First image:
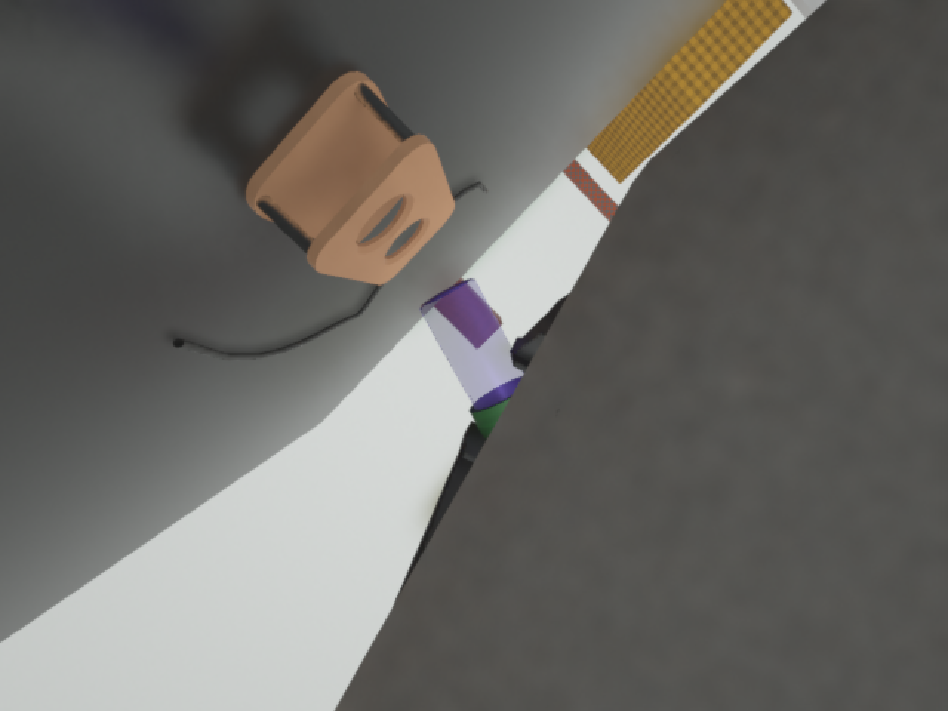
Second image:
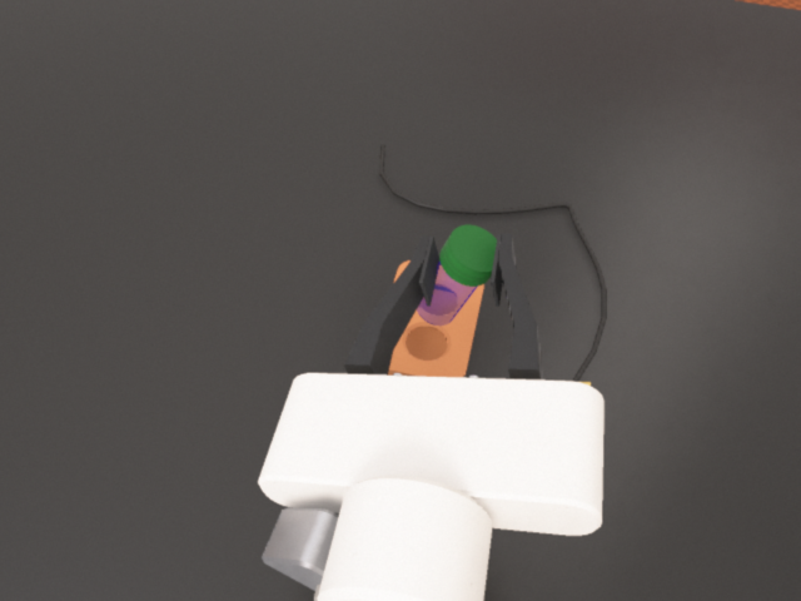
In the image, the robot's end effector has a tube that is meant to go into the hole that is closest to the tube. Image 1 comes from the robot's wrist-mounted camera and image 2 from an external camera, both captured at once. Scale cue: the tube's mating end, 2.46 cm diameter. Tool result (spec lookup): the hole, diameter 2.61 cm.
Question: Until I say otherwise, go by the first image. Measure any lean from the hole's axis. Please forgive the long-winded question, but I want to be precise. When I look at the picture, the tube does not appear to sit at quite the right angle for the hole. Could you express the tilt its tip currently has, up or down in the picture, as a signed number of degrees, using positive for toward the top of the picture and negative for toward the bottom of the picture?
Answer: +17°

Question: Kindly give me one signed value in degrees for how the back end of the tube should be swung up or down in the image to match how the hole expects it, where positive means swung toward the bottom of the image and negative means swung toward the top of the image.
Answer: -17°

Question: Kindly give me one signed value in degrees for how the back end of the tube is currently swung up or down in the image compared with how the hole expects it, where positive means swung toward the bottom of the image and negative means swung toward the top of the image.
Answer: +17°

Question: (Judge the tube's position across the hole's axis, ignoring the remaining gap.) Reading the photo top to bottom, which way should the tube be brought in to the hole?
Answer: Toward the top

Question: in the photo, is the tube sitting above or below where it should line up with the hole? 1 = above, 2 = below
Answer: 2
